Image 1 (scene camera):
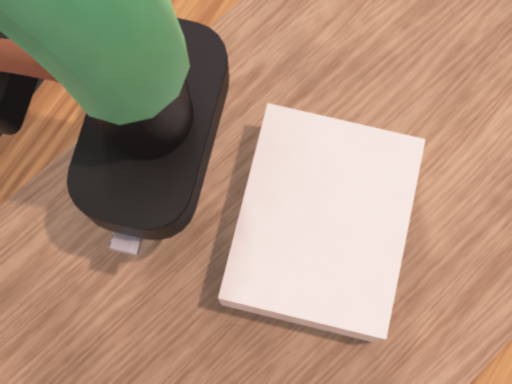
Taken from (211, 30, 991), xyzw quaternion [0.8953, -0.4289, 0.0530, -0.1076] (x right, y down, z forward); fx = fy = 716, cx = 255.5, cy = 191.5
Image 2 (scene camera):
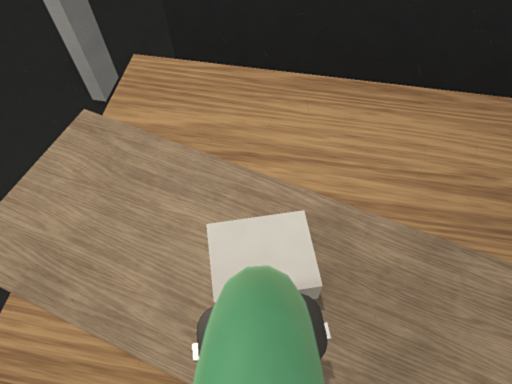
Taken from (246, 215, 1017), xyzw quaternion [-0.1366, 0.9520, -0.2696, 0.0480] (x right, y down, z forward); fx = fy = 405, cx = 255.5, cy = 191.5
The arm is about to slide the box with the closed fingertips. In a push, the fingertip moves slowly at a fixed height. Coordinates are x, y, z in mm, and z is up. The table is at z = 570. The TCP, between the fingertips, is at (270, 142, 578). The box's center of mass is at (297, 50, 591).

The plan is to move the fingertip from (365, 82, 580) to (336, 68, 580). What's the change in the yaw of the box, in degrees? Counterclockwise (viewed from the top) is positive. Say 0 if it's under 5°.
0
